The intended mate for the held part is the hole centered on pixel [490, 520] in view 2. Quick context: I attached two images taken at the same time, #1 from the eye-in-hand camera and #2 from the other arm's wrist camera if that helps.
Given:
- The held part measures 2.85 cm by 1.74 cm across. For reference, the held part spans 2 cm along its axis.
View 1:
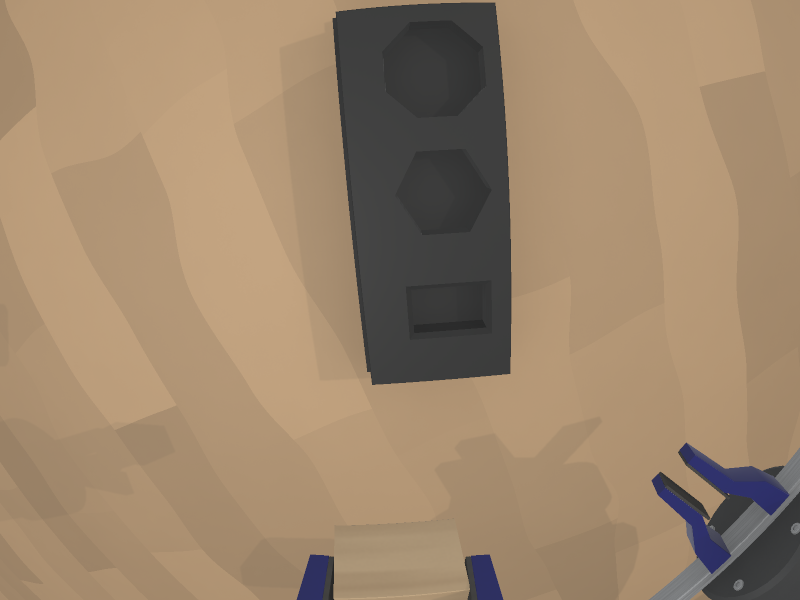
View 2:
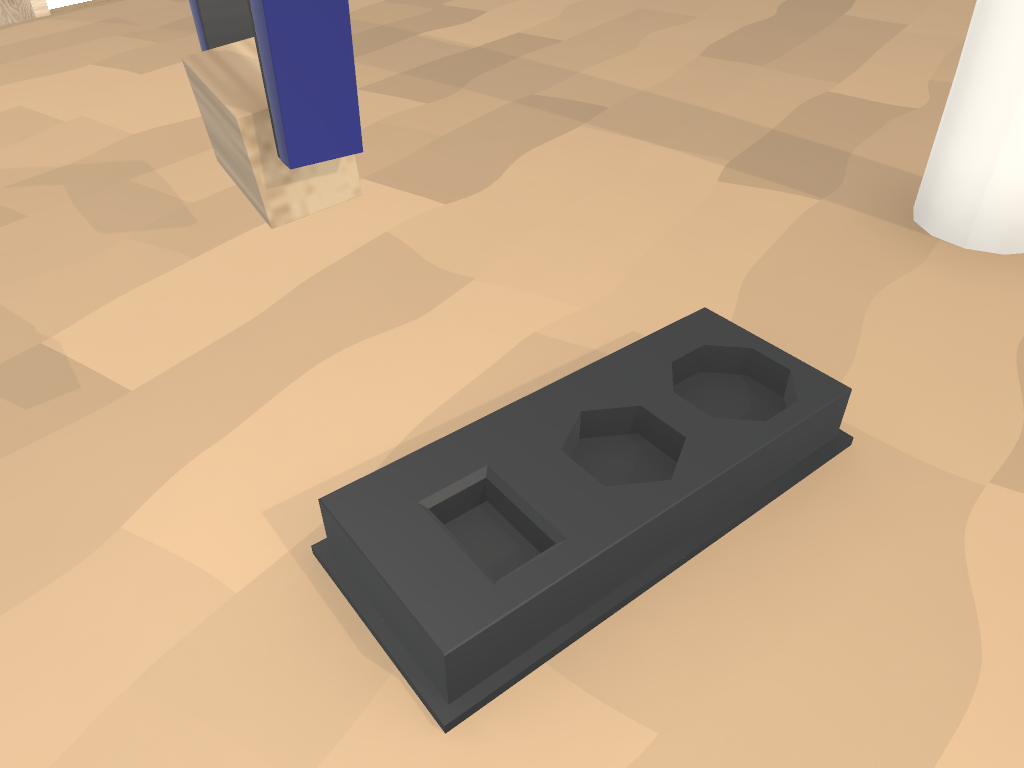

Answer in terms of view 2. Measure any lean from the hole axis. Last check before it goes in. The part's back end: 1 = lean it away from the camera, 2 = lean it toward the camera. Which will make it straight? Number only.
1

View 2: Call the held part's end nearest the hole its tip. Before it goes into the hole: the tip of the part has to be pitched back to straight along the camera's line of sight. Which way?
Toward the lens

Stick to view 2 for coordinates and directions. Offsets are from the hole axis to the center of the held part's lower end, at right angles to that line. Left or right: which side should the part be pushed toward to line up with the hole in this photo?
right

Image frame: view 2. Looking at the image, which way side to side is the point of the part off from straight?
Right

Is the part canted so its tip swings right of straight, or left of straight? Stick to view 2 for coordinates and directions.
Right

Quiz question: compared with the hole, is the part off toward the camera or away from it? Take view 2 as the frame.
Away from it

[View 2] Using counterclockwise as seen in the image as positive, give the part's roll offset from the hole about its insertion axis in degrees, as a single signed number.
-5

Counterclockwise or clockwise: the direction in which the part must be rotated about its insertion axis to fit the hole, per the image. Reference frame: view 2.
counterclockwise
